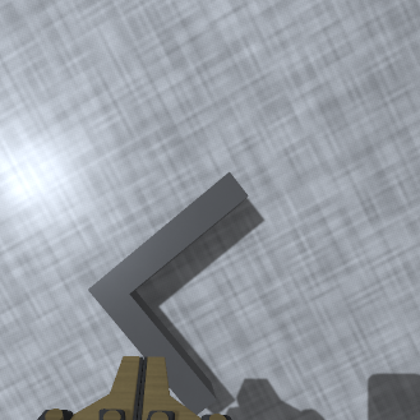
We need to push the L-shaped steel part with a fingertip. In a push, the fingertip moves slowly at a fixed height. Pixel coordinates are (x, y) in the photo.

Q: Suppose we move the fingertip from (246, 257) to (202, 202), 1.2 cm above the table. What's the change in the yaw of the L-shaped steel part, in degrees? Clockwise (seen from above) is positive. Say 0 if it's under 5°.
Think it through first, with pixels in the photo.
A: In the photo, it goes mostly up.
The center of mass is at (165, 291).
The push's line passes right of the center of mass.
Pushing up, right of the center of mass, turns it counterclockwise.
Answer: -22
